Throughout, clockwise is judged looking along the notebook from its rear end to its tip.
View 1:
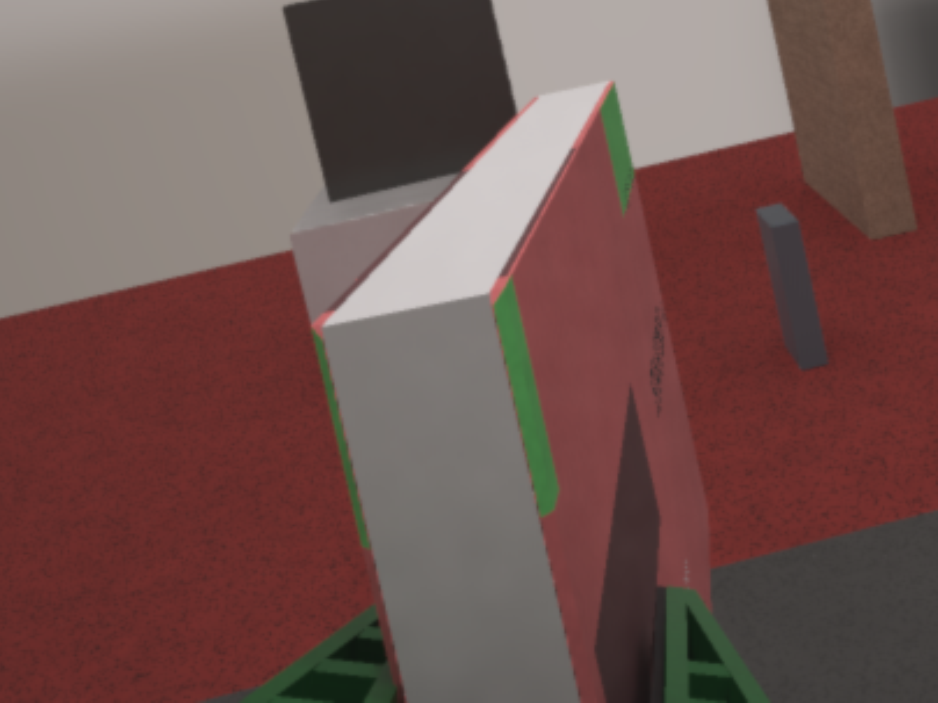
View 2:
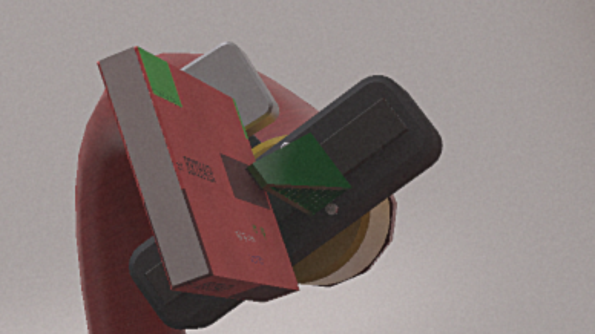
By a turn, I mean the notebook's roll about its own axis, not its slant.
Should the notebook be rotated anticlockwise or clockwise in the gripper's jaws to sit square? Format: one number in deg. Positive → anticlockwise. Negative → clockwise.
-17
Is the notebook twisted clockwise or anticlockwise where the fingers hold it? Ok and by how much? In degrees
anticlockwise, 17°
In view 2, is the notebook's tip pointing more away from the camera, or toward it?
toward
